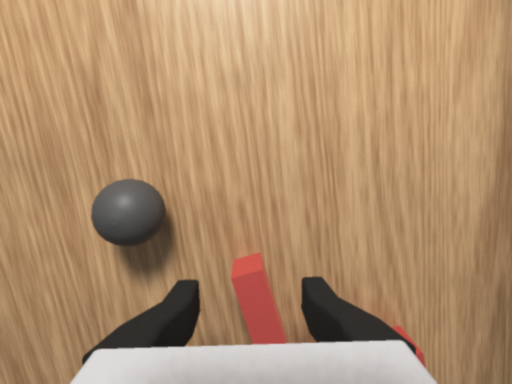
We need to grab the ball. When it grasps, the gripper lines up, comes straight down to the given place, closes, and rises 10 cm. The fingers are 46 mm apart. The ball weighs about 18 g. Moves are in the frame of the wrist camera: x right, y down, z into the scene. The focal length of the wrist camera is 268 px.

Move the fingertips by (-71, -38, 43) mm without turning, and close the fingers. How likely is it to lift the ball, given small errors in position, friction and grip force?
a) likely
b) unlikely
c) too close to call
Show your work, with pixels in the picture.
Open fingertips: (97, 207) and (173, 206)
Their height above the table: 9 mm
Way in: clear.
The fingers overlap it by 29 mm from their tips.
Width at the pads: 38 mm
Once gripped, the pads press on it head-on.
Weight: about 18 g
Center of mass: (130, 212), 1 mm horizontally from the middle of where it's gripped
The pads can hold that.
Answer: a

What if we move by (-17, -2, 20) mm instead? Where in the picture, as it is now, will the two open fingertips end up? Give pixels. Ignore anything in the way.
(175, 278) and (263, 276)

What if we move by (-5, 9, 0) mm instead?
(188, 317) and (290, 314)

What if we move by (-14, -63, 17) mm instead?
(179, 161) and (269, 160)

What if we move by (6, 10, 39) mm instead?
(224, 288) and (301, 286)

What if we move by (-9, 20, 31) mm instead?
(195, 311) and (277, 308)

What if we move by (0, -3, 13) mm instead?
(204, 280) and (297, 277)

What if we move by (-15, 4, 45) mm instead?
(190, 275) and (265, 273)

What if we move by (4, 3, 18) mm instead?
(215, 287) and (303, 285)
